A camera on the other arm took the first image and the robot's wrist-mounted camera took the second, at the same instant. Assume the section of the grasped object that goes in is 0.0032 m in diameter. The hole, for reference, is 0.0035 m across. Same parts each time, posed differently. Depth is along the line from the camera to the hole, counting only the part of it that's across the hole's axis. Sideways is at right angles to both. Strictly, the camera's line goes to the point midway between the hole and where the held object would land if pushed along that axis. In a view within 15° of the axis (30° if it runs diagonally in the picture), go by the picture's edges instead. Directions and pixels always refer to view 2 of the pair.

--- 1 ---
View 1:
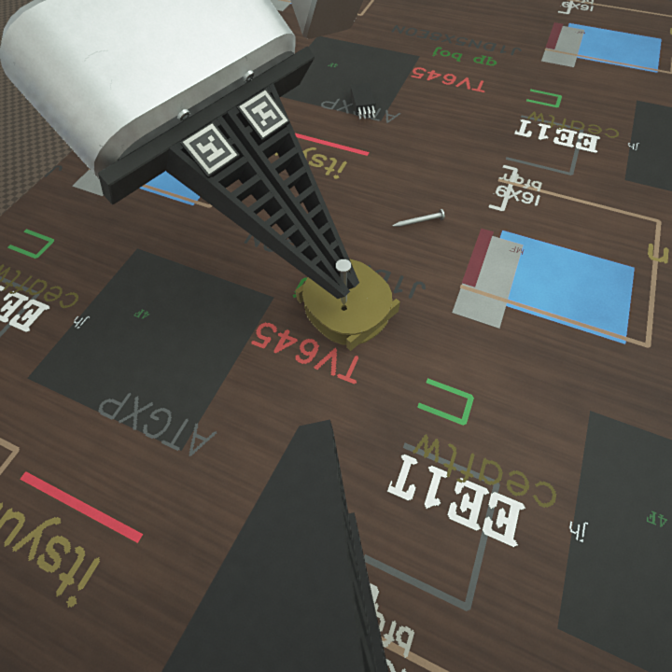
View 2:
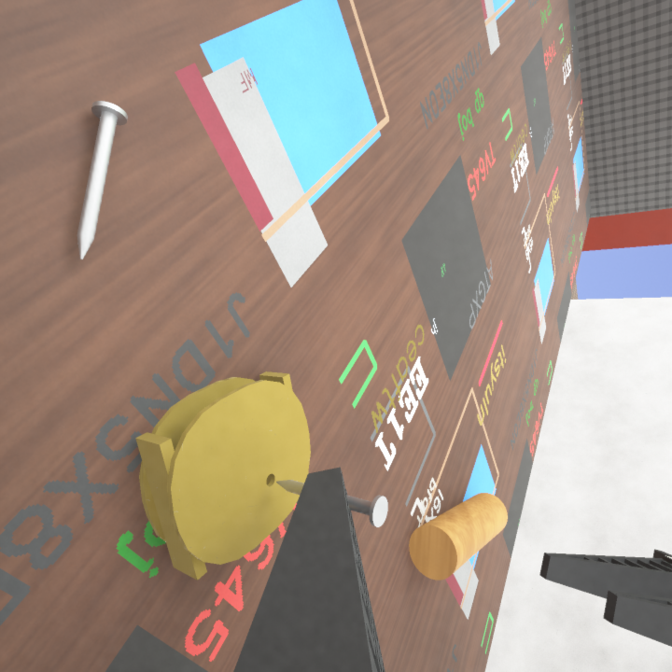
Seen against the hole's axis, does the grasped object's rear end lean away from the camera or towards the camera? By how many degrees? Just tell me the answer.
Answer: 0°
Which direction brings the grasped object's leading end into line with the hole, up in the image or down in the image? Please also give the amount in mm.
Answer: 0.0 mm
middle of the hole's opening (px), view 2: [270, 480]
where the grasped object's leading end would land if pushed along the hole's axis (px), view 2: [270, 480]
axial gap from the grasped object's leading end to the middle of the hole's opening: 2.4 mm

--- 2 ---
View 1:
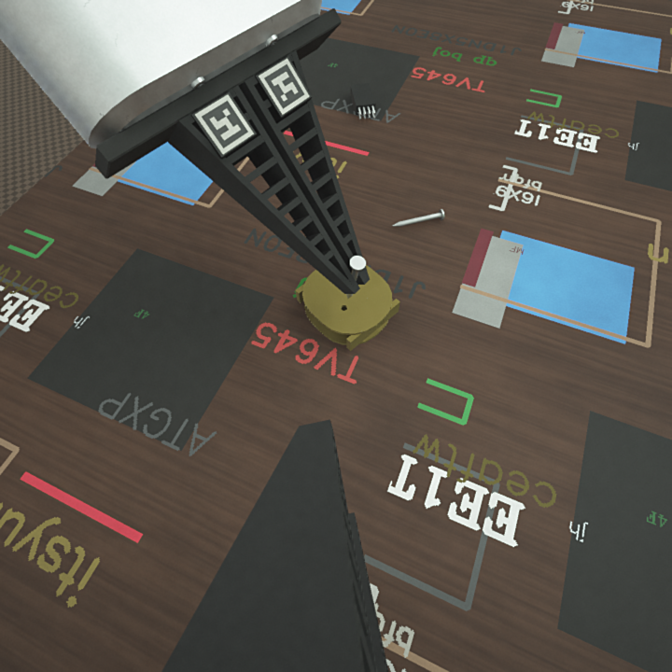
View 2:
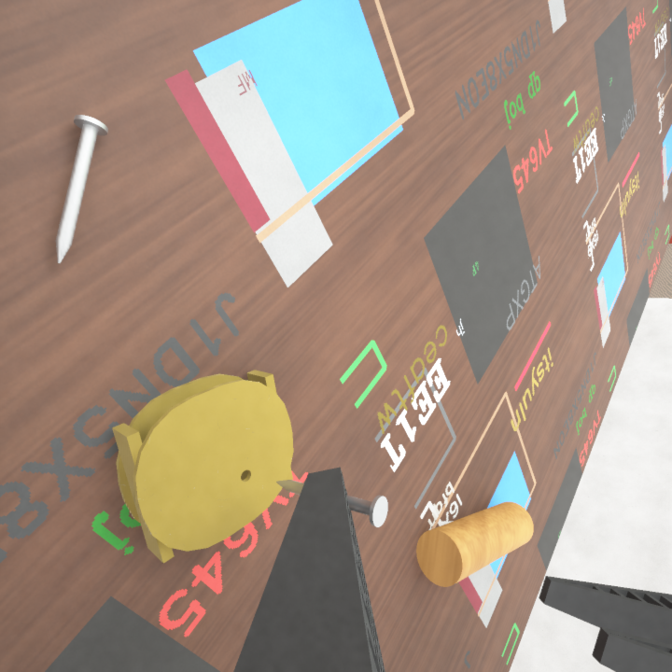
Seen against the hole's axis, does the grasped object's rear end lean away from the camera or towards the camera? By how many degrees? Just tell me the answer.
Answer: 5° away
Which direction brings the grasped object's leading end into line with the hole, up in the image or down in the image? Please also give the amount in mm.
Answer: 2.4 mm down
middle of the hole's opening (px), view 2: [246, 475]
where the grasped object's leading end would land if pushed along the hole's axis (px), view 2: [253, 470]
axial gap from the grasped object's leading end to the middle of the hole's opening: 11.3 mm

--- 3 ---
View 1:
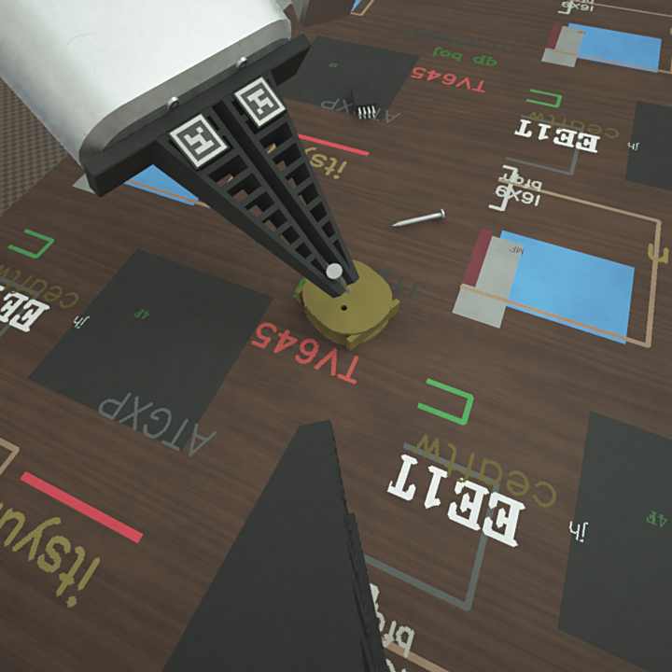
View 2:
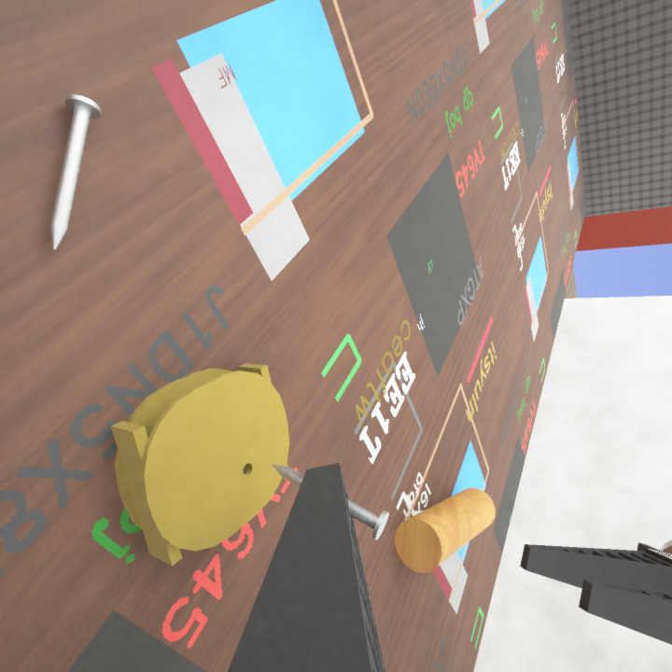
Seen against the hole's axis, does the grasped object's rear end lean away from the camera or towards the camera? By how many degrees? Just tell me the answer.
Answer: 17° away
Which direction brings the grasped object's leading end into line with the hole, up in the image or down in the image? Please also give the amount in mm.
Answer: 2.9 mm down
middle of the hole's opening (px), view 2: [247, 469]
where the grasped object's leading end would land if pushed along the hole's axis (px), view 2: [245, 457]
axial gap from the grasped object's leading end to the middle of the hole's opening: 10.3 mm

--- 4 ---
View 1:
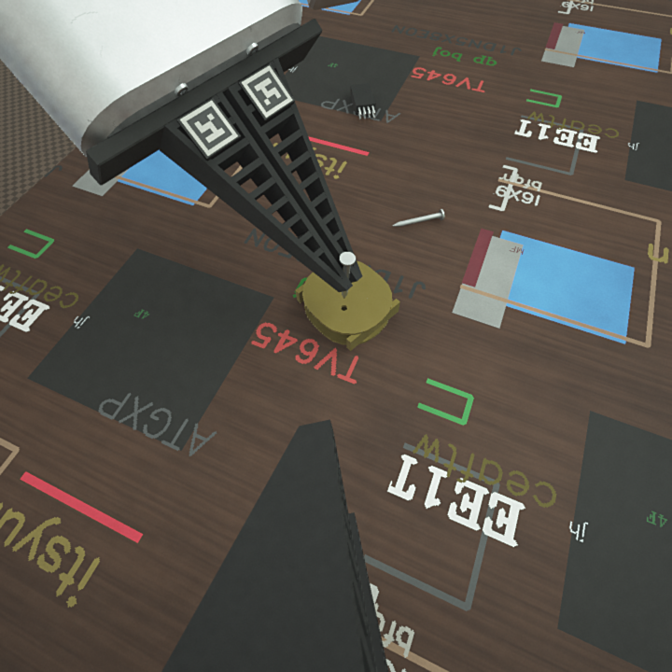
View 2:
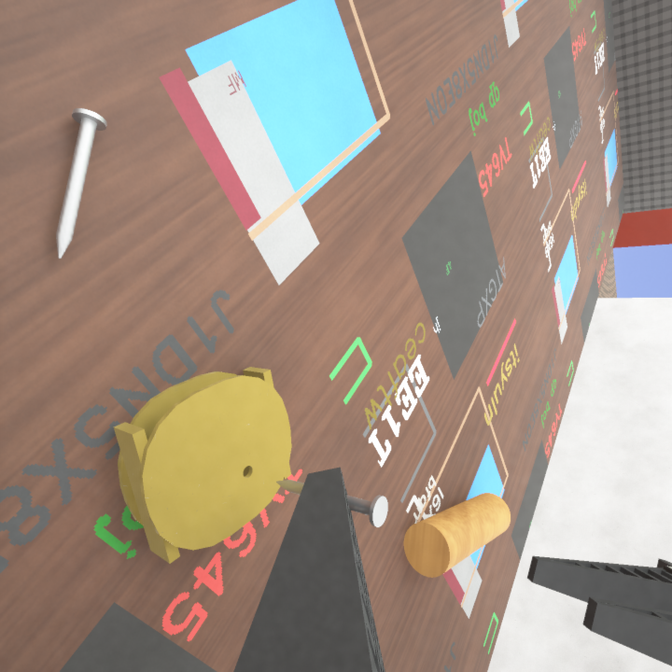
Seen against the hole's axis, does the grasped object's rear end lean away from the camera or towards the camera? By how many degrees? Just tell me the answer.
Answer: 3° away
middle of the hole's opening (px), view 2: [247, 471]
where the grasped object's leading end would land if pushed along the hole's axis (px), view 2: [251, 472]
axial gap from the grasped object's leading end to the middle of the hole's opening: 11.0 mm

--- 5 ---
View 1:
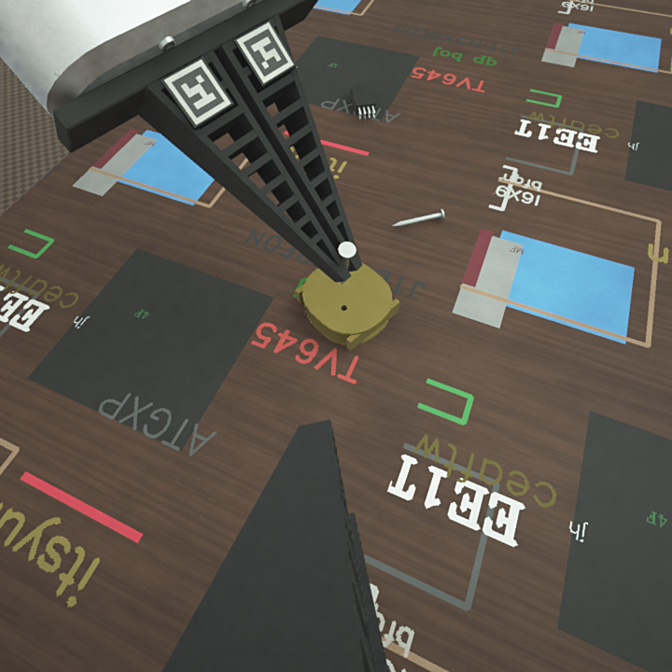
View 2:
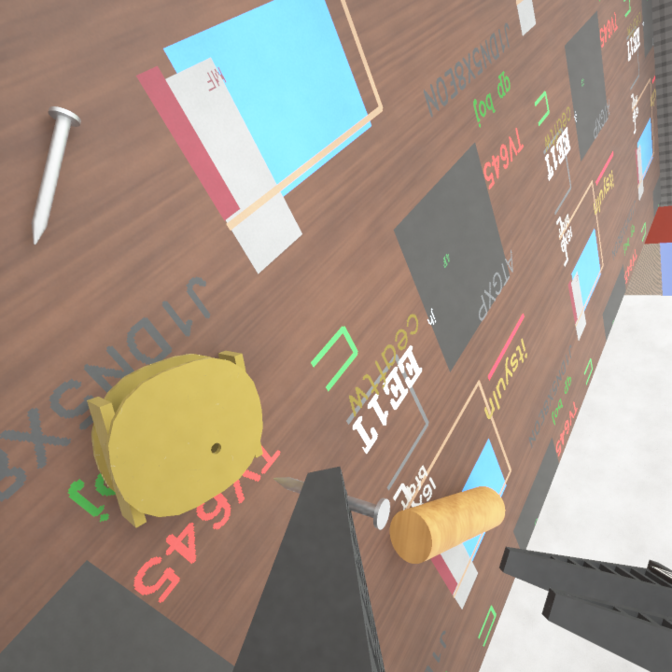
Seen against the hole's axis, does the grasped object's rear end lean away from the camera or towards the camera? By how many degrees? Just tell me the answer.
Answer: 11° away
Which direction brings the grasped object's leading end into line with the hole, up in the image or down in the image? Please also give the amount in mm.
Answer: 0.7 mm up
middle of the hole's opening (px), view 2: [216, 448]
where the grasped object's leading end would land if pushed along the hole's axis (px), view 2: [223, 454]
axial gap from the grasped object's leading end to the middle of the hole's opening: 25.6 mm

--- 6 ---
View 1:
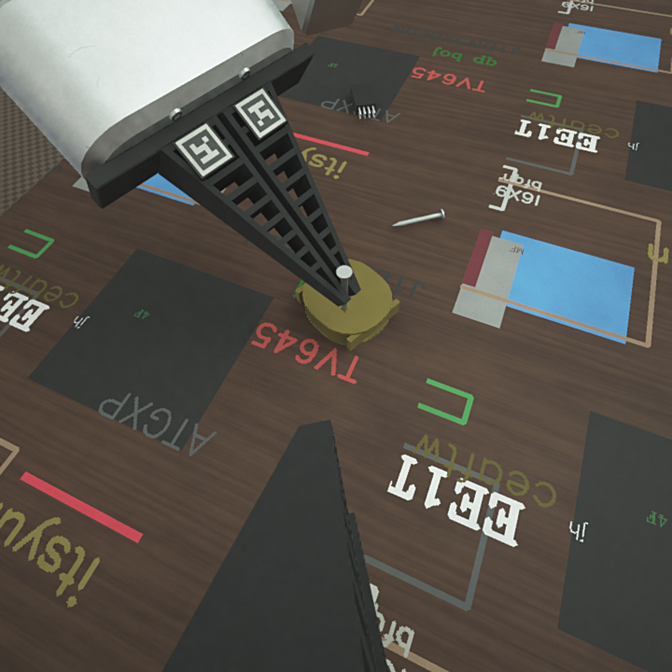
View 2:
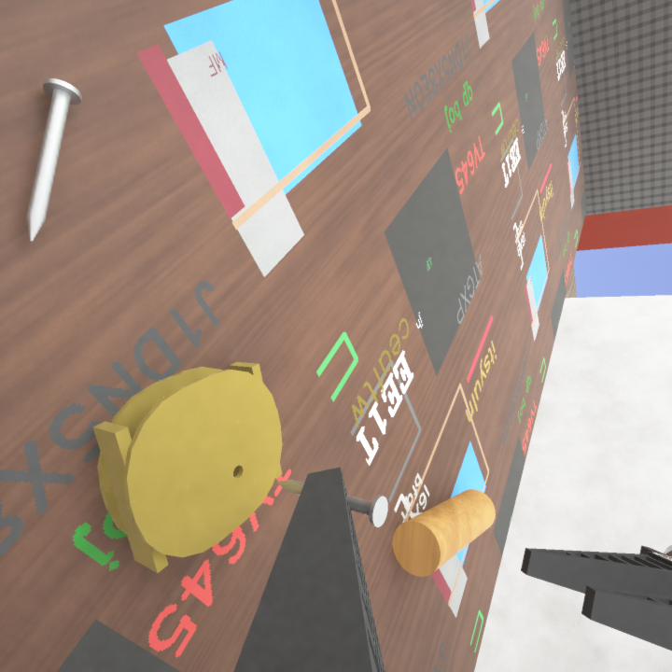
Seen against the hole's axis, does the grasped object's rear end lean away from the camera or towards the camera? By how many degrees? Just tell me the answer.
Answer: 0°
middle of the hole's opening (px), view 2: [238, 471]
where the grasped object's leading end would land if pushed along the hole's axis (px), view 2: [257, 476]
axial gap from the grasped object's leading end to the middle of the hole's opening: 7.7 mm
